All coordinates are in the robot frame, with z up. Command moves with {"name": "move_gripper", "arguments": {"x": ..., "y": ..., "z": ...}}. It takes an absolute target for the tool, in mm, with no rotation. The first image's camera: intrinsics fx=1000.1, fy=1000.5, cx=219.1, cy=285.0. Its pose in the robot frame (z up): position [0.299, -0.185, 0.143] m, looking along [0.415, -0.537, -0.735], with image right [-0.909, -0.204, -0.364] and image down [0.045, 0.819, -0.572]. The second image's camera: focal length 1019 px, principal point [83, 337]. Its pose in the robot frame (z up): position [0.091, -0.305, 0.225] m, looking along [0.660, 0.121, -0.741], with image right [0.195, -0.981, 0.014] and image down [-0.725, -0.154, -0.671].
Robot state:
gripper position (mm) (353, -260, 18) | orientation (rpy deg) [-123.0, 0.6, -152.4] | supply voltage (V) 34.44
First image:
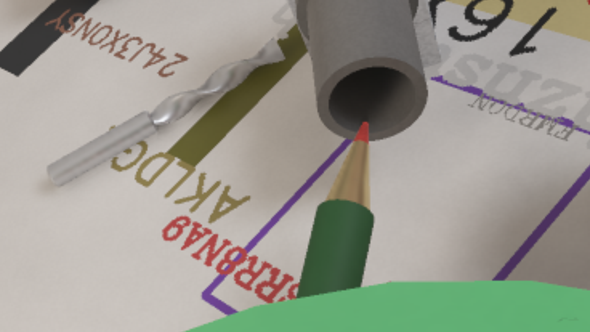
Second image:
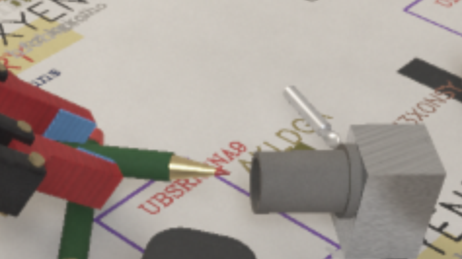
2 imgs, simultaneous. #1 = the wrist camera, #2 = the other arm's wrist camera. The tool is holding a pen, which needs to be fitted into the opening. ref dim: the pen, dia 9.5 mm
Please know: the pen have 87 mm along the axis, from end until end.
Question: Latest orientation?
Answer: [-123.0, 0.6, -152.4]
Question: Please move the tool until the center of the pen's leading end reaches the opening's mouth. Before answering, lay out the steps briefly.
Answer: Now at (353, -260, 18)
Move by (1, -8, -3)
x: 353 + 1 = 354
y: -260 - 8 = -268
z: 18 - 3 = 15
Answer: {"name": "move_gripper", "arguments": {"x": 354, "y": -268, "z": 15}}
